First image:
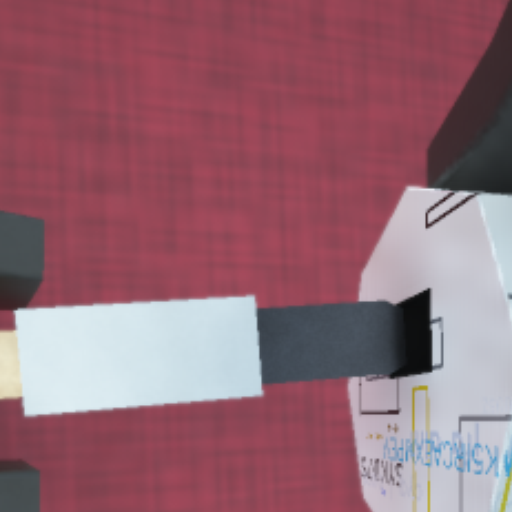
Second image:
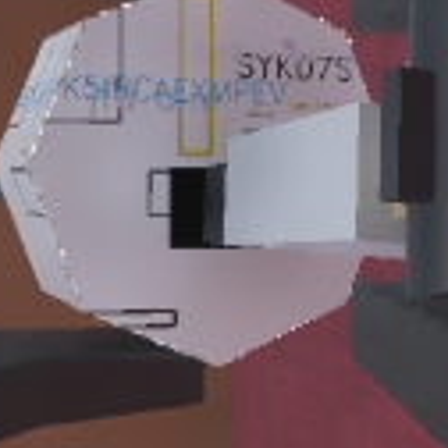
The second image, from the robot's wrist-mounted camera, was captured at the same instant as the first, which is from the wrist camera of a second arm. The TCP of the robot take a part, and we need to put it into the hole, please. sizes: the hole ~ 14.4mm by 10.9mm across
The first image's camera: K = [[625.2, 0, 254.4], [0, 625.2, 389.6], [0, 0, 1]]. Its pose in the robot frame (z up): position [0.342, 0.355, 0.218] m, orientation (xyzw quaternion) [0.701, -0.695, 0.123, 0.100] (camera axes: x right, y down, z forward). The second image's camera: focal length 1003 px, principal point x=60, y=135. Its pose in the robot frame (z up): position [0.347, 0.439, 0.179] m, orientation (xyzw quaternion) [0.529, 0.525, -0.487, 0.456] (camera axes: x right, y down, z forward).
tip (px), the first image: x=390, y=338
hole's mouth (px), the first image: x=408, y=337
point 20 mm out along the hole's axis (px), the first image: x=266, y=333
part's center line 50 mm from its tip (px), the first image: x=21, y=365
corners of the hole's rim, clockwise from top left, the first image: x=388, y=307, x=431, y=287, x=432, y=372, x=389, y=379
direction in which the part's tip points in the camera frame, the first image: [0.98, -0.08, 0.17]
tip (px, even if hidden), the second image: x=241, y=209
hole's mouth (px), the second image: x=219, y=208
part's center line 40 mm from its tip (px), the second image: x=422, y=188
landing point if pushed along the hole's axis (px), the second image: x=236, y=209
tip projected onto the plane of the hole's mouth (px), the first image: x=401, y=338
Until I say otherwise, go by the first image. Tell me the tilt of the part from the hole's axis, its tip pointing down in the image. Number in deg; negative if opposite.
-5
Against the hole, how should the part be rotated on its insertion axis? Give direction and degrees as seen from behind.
Anticlockwise 5°
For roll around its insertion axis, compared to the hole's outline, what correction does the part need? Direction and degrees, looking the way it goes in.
Counterclockwise 5°
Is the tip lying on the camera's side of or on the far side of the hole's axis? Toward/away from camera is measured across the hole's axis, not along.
far side
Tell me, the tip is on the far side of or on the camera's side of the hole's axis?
far side
